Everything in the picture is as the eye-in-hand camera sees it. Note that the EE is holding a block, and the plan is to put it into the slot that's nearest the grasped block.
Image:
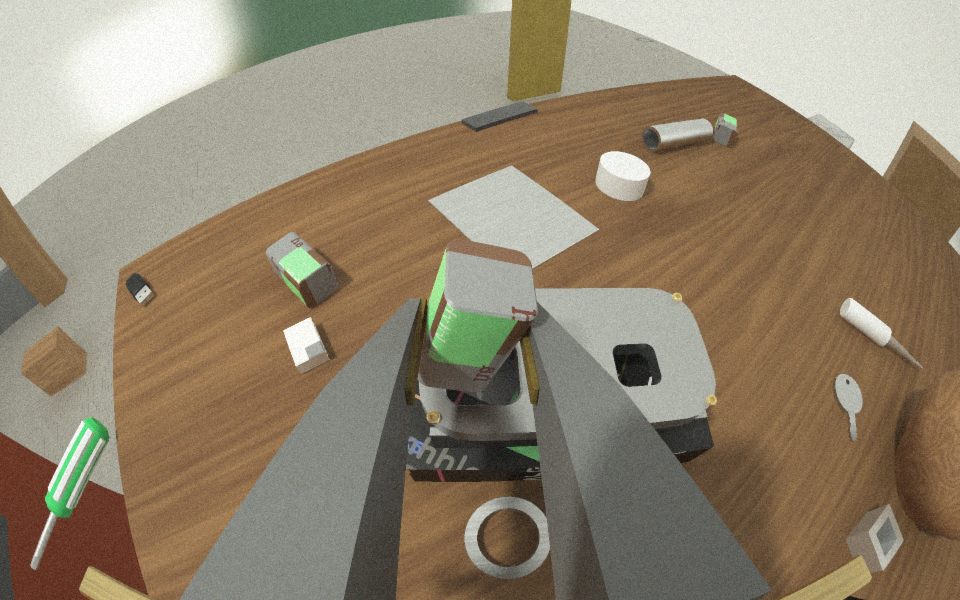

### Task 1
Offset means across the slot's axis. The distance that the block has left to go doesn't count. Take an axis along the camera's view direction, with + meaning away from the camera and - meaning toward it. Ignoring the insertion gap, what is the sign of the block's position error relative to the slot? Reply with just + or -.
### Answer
-
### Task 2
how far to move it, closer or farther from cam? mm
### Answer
farther, 2 mm
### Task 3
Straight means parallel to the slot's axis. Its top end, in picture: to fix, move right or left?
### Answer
left
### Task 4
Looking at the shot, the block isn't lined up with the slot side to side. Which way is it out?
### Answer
Left
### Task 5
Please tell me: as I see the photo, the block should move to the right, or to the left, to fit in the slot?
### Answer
To the right
